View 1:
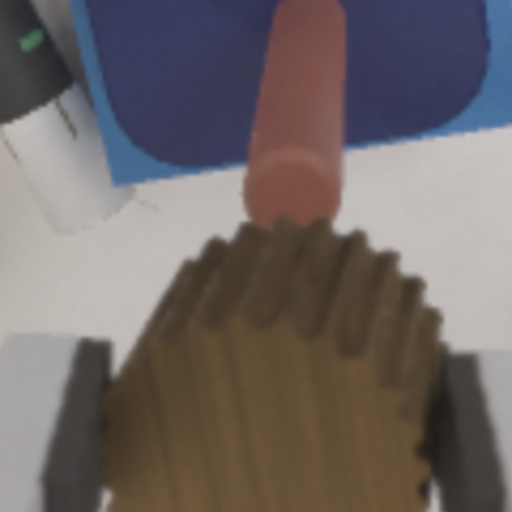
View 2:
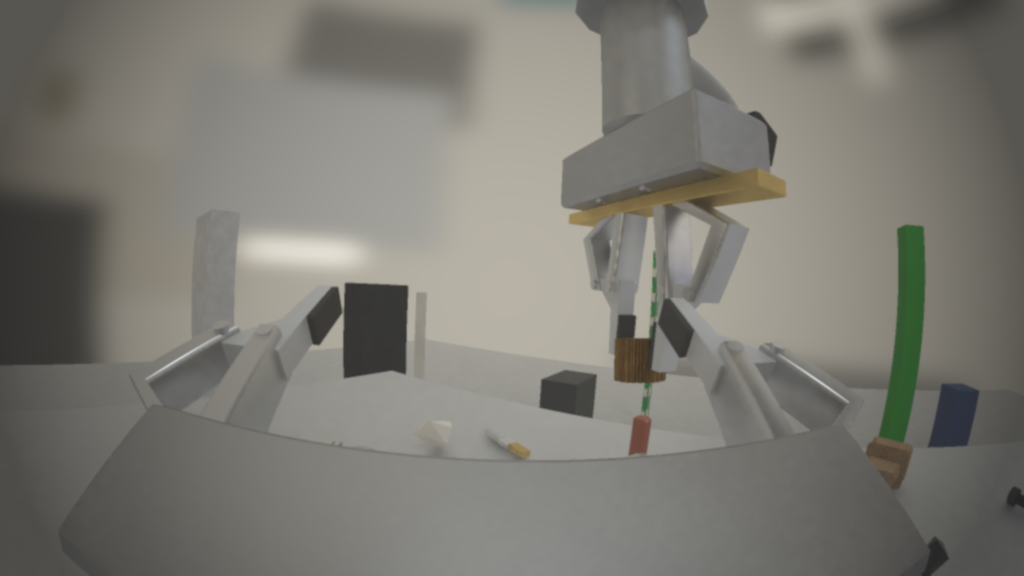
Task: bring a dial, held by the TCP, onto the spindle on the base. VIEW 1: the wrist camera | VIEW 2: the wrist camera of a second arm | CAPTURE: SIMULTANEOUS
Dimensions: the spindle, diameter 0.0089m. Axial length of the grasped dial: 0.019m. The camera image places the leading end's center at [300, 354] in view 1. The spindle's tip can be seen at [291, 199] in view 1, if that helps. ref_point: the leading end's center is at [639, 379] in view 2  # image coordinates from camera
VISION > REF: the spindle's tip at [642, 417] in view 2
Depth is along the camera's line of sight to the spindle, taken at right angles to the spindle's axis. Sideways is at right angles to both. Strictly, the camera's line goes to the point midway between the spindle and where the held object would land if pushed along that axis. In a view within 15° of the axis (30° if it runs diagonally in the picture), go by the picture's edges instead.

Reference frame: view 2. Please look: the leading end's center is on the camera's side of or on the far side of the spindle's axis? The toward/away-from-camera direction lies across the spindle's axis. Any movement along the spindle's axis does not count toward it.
camera's side
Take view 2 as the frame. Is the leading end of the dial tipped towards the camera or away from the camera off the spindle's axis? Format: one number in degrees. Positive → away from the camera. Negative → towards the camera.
-6
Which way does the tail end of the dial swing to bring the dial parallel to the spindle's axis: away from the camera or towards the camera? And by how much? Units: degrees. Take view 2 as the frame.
6 degrees towards
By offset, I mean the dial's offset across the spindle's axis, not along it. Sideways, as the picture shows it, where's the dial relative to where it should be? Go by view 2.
Too far left
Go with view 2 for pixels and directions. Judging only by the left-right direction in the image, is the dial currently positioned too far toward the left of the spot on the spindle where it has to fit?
Yes
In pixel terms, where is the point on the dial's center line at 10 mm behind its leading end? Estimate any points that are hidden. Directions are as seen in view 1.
[279, 414]
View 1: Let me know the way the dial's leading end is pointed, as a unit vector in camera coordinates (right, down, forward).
[0.15, -0.42, 0.89]
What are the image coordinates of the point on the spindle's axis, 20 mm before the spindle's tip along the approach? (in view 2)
[647, 376]
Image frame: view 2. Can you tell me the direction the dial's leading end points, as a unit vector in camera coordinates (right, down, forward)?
[-0.01, 0.99, -0.11]
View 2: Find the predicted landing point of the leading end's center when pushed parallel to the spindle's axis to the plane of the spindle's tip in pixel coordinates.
[635, 420]
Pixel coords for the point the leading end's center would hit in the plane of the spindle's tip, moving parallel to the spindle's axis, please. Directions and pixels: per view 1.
[307, 259]
